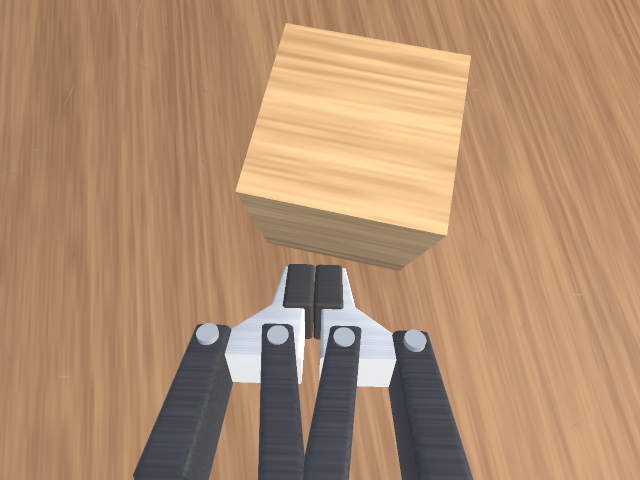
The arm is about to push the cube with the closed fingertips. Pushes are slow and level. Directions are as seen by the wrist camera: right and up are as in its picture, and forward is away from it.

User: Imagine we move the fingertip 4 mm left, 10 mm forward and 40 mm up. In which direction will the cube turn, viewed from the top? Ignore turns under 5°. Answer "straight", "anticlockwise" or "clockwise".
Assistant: clockwise

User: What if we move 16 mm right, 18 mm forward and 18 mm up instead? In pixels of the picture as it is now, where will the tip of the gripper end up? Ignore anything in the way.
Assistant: (362, 220)

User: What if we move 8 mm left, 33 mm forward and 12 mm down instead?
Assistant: (295, 302)

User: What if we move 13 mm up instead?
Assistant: (315, 235)

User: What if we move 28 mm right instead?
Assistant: (414, 282)

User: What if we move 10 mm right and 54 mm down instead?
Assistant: (349, 472)

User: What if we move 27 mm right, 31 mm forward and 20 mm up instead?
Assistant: (388, 218)

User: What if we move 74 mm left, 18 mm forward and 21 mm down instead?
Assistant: (94, 338)
